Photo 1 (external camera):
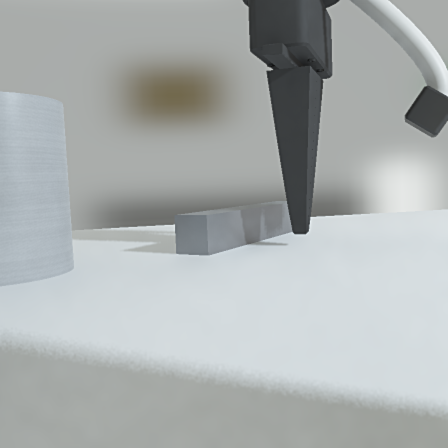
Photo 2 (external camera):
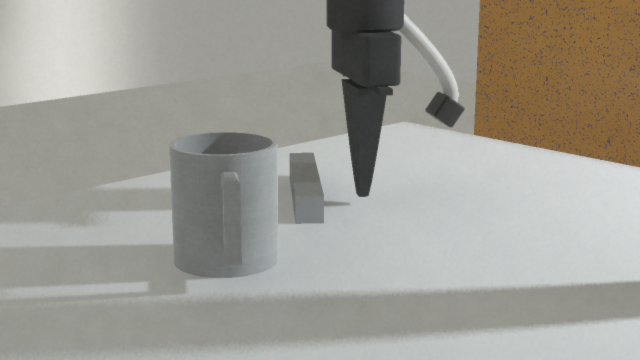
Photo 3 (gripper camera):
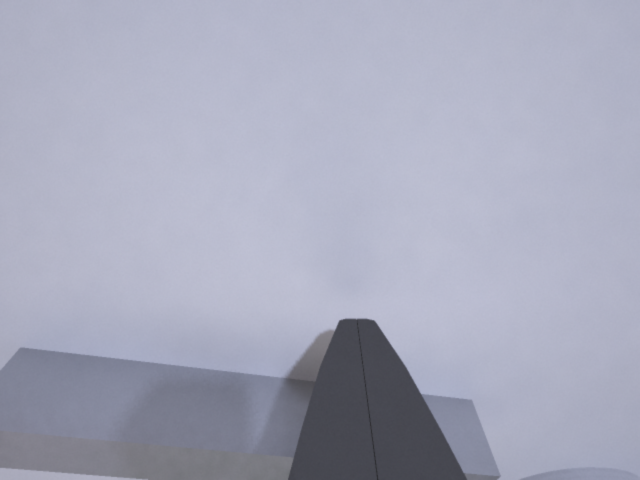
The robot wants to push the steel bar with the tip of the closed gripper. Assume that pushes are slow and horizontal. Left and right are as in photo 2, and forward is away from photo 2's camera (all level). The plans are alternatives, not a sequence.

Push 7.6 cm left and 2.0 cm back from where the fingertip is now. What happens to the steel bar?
It slides, and turns clockwise by about 30° (seen from above).

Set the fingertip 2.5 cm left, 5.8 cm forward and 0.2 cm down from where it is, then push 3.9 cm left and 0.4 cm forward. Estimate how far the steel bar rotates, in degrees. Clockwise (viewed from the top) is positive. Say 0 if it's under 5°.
-19

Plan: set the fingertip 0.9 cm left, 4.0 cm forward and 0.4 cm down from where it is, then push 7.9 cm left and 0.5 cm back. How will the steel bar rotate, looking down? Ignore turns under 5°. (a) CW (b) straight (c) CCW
c

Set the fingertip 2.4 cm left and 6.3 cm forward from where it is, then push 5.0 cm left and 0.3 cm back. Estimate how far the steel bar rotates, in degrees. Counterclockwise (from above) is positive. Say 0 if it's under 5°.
25

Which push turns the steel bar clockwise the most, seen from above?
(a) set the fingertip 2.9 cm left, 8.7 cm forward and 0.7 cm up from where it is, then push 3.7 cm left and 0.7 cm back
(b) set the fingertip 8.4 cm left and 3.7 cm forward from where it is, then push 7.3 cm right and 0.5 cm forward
(b)

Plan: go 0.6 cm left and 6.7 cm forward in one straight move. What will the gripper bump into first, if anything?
Nothing
